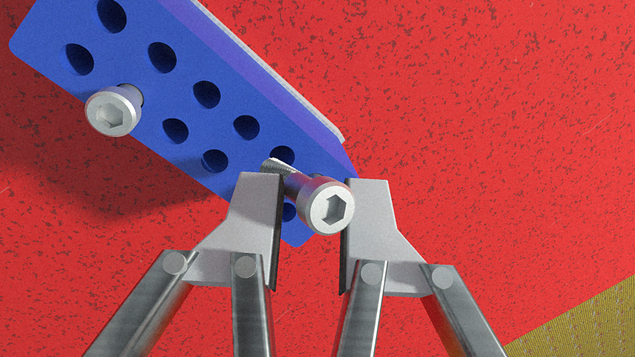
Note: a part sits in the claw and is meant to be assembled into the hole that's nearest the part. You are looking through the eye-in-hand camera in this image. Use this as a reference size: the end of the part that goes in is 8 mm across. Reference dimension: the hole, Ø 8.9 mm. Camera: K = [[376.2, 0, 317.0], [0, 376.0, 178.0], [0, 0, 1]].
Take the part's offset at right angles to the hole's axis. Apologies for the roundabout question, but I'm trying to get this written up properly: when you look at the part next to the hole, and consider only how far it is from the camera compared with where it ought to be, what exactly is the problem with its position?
It's too close to the camera

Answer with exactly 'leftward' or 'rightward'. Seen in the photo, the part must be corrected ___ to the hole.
rightward

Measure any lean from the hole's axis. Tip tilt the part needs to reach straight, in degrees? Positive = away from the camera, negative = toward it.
-11°

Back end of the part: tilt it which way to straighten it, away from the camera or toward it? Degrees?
Away from the camera, 11°

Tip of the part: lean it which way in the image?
Right
